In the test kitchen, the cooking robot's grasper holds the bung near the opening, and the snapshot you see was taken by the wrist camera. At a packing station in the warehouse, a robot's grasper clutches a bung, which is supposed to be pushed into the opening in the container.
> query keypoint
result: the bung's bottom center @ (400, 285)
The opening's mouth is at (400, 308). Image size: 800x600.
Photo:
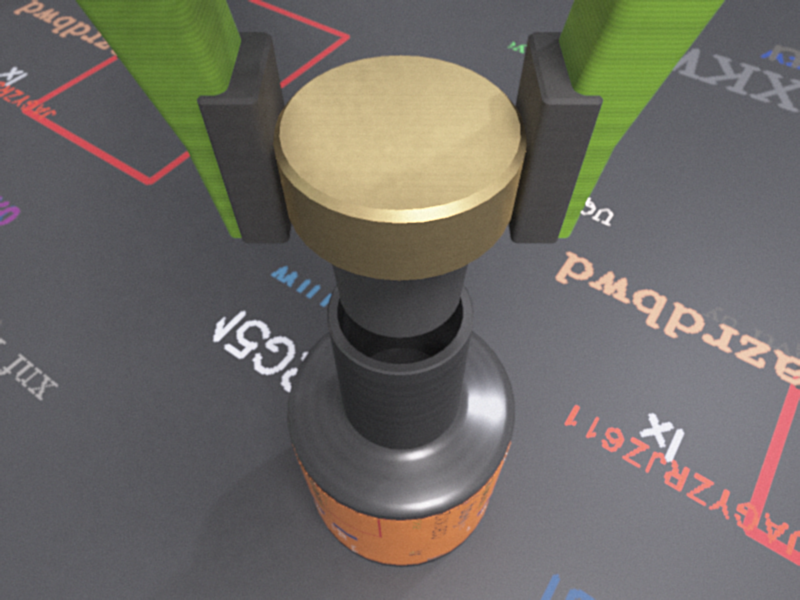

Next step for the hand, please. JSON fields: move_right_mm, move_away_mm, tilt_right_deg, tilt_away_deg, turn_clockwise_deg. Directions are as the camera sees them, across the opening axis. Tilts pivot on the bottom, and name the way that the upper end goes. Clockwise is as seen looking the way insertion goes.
{"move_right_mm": 0.0, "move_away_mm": 0.1, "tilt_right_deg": 0, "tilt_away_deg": 0, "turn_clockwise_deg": 0}
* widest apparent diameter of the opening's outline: 126 px
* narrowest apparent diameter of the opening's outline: 103 px
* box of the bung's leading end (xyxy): [338, 239, 461, 336]
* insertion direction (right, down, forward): [0.01, 0.59, 0.81]
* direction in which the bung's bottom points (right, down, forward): [0.00, 0.58, 0.81]
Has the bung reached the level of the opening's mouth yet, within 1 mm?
no
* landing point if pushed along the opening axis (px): (400, 309)
